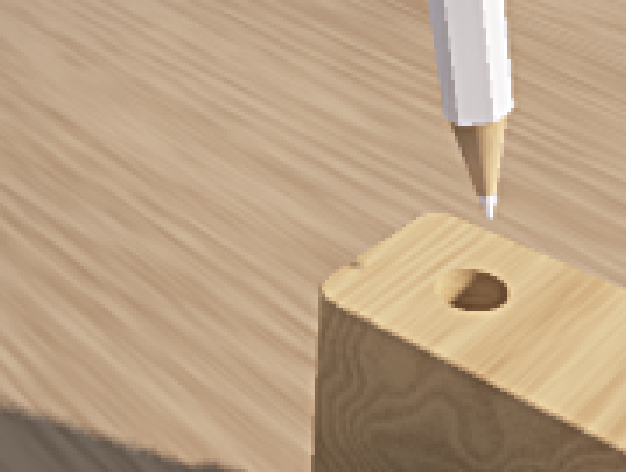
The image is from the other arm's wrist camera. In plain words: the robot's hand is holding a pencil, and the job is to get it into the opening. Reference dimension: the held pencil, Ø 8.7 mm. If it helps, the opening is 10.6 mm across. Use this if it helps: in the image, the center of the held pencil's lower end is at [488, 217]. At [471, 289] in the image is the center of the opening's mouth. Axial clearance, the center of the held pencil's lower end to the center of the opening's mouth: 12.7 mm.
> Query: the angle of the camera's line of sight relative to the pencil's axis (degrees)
62.1
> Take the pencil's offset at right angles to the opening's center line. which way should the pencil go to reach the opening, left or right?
left
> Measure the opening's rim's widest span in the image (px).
75
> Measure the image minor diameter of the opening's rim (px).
42
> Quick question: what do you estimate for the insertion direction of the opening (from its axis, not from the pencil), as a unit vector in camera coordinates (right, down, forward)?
[-0.03, 0.79, 0.62]
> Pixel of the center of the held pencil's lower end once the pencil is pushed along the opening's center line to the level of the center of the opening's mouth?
[476, 294]
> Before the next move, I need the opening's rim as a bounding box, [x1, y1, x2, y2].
[434, 269, 509, 311]
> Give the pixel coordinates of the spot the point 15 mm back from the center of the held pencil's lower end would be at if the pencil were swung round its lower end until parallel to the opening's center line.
[504, 114]
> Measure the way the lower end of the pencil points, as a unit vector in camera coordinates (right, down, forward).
[0.19, 0.82, 0.55]
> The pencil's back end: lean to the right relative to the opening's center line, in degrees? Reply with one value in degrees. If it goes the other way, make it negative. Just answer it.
-13.2
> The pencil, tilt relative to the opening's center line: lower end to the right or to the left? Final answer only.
right
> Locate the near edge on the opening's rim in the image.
[468, 311]
